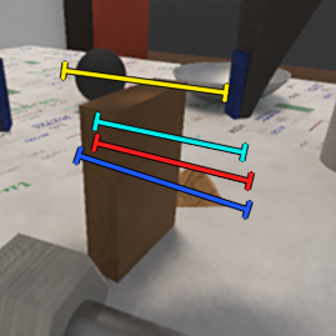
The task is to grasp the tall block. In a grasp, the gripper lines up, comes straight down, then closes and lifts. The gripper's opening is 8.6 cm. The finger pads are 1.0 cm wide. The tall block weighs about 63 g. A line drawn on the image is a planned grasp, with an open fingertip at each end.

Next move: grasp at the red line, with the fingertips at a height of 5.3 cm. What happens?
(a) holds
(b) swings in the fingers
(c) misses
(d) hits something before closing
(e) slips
a
